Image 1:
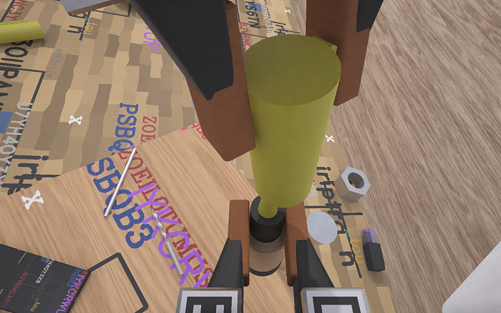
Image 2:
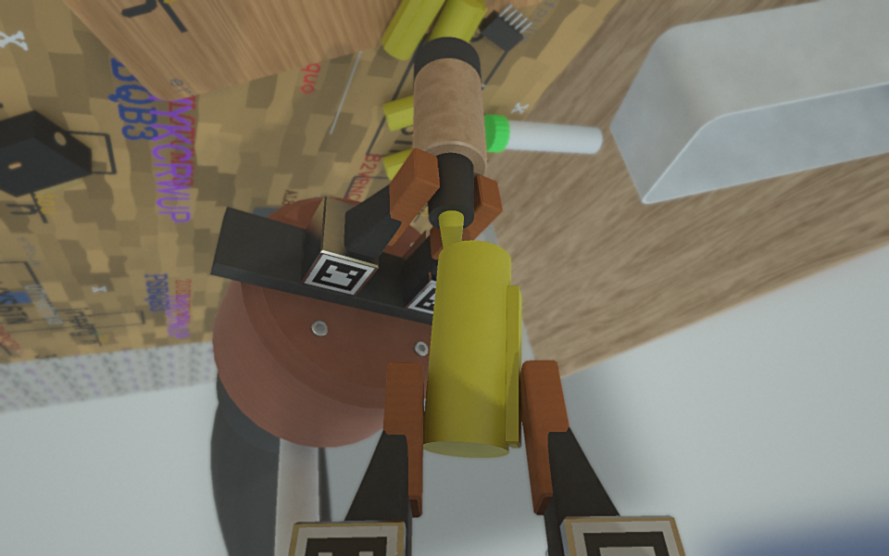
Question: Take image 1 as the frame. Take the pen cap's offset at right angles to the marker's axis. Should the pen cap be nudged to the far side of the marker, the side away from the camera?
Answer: No
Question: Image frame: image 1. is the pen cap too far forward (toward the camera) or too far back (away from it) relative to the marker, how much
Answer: too far back, 4.4 mm
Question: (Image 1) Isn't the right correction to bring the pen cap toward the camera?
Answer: Yes
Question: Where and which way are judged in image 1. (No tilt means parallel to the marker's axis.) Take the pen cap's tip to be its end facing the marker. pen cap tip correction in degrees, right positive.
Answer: -4
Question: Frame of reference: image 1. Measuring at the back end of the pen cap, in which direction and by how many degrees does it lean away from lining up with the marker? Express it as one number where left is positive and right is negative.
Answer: +4°
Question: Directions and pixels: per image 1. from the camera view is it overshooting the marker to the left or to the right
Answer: to the right
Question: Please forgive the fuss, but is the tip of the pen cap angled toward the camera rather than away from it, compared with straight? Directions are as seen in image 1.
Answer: No
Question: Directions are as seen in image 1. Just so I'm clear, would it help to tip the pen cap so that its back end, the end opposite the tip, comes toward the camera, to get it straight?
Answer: No
